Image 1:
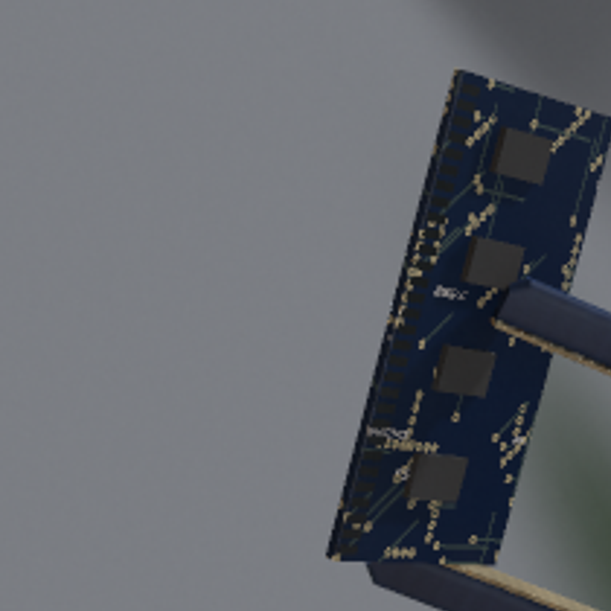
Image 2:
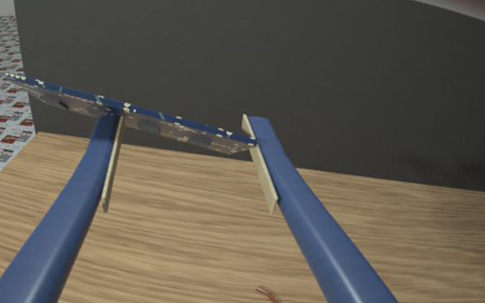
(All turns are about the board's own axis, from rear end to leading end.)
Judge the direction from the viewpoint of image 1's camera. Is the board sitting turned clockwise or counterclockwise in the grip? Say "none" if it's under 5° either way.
counterclockwise
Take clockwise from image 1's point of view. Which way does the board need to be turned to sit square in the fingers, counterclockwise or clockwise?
clockwise
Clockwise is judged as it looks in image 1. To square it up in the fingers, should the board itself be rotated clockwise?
yes
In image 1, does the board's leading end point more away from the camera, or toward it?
toward
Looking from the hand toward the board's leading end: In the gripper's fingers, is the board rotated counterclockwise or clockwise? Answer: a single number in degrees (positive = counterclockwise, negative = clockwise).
-14.7
